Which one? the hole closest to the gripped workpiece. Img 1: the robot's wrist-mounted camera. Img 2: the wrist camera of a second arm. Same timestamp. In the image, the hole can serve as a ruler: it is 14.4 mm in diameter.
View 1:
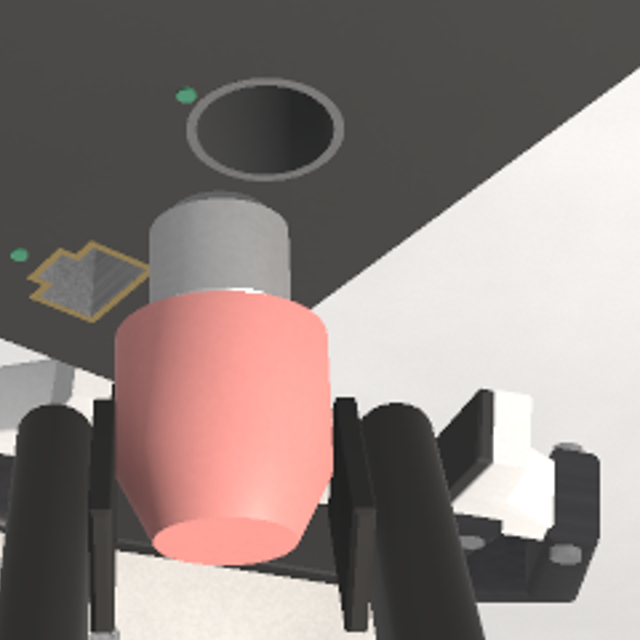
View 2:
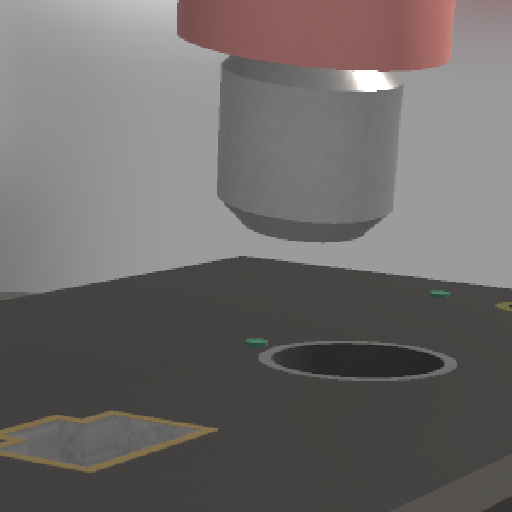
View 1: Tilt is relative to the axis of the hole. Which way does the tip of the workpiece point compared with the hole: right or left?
Left

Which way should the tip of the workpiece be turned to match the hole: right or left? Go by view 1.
Right

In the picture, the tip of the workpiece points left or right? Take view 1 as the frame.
left

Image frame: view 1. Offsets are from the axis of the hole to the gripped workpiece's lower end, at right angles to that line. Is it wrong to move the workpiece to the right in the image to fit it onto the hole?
No

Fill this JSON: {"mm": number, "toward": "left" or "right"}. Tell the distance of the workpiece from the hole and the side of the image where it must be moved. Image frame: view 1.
{"mm": 4.7, "toward": "right"}

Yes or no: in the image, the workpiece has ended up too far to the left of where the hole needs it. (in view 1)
Yes

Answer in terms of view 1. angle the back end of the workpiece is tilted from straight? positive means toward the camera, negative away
-8°

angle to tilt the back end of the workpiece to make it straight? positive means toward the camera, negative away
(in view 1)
+8°
